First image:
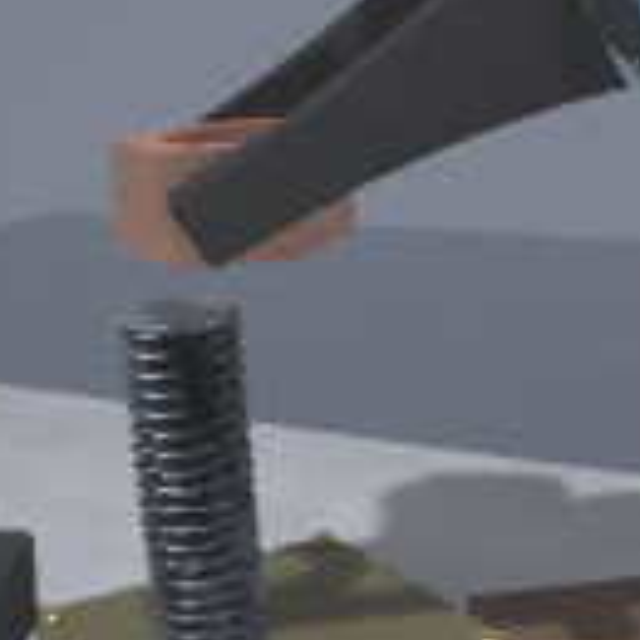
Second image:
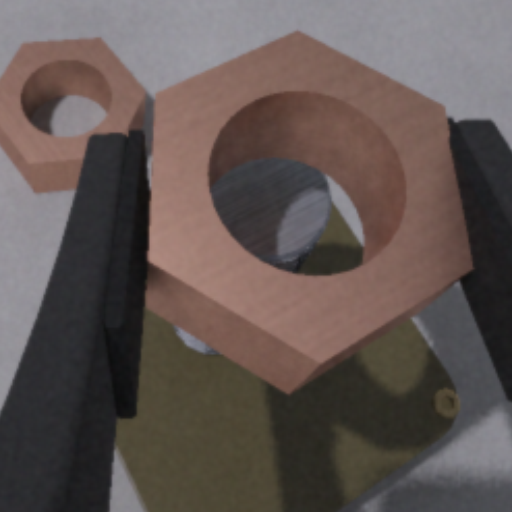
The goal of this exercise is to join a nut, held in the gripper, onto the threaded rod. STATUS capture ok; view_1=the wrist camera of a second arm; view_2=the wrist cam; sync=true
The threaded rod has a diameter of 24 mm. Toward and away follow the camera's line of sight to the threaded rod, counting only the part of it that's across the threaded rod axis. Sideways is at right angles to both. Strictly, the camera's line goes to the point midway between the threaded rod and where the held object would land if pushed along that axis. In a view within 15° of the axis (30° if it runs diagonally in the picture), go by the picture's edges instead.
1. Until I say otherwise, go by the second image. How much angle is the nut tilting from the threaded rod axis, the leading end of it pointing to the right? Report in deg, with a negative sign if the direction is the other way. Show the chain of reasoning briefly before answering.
Leading end at [280, 234]
20 mm back along its center line: [307, 178]
If it were straight, that would be at [310, 178]
The difference has a component of 3.3 px to the left
At about 8.14 px/mm, that's 3.3 / 8.14 = 0.4 mm
Its rear end leans asin(0.4 / 20) = 1° that way, so its leading end points to the right
So: 1
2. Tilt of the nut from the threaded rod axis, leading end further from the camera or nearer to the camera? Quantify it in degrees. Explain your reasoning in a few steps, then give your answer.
If it were straight, the nut would be seen about 23° from end-on
It's seen about 22° from end-on
Its rear end leans 23 - 22 = 1° nearer to the camera, so its leading end points further from the camera
So: 1 degree further
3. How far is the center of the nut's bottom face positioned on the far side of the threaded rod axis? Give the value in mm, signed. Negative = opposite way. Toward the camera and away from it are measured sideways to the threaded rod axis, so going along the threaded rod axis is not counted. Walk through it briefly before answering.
The second image: leading end at [280, 234], threaded rod at [265, 192]
The first image: leading end at [236, 241], threaded rod at [179, 309]
Let g be the gap along the axis, d the offset away from the second image's camera, and s the offset to the right in the second image
s ≈ 5.0 mm
In the second image it looks -4.7 mm out along the axis: 0.43 g + 0.9 d - 0.04 s = -4.7
In the first image it looks 11.6 mm out along the axis: 0.97 g + 0.12 d + 0.19 s = 11.6
Solving: g = 12.3 mm, d = -10.9 mm
So: -10.9
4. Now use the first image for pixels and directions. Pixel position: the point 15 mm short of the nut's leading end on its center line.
[230, 162]
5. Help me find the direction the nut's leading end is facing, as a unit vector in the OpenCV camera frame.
[0.06, 0.97, 0.25]
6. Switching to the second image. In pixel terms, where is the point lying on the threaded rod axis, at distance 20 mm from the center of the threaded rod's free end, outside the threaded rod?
[288, 138]
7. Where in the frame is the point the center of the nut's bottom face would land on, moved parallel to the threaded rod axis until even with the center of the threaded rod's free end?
[266, 261]
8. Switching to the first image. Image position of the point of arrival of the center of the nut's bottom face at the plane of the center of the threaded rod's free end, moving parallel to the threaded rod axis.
[241, 306]
